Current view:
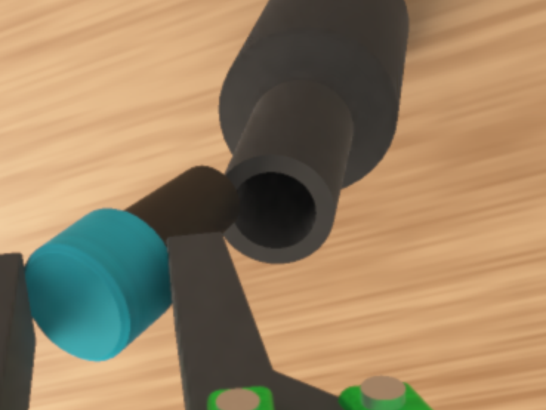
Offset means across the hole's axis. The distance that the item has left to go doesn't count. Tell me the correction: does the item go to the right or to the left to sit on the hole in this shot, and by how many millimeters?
To the right, 11.2 millimeters

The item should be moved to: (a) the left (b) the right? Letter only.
b

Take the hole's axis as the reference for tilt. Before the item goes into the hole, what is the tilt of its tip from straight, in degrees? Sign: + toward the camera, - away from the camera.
+8°

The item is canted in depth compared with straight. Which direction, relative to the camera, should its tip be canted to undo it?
Away from the camera

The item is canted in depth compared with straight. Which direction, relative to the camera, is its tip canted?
Toward the camera

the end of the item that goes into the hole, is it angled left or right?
right
